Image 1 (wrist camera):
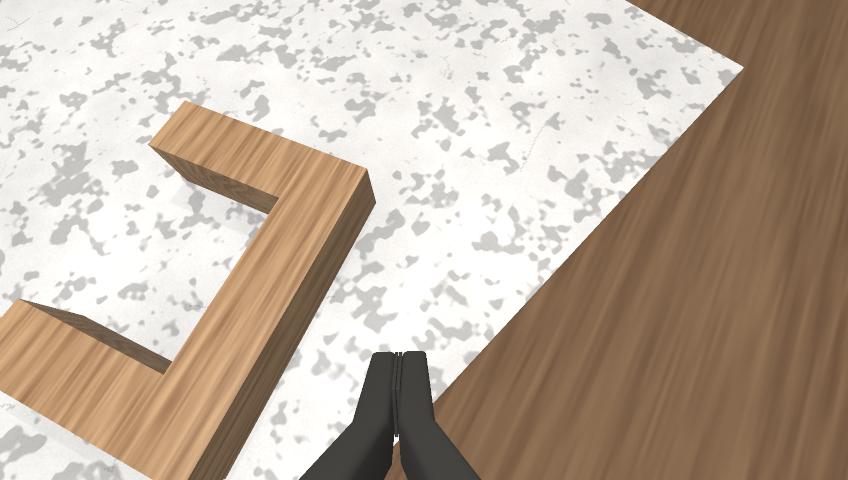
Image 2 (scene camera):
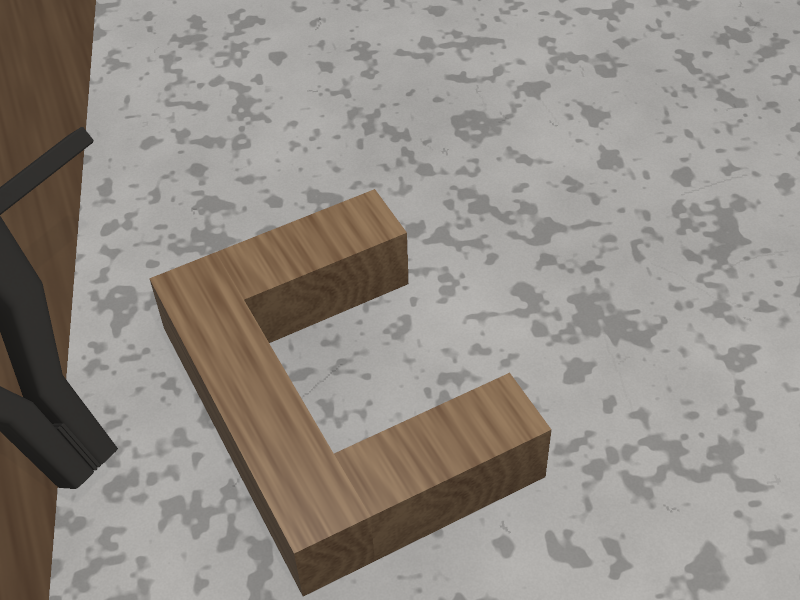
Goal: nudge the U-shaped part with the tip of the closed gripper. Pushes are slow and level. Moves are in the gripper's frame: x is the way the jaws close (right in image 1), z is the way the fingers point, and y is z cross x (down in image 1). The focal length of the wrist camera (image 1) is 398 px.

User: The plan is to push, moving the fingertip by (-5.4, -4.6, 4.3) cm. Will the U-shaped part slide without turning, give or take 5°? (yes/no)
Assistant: no

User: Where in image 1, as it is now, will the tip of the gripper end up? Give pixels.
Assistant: (263, 211)
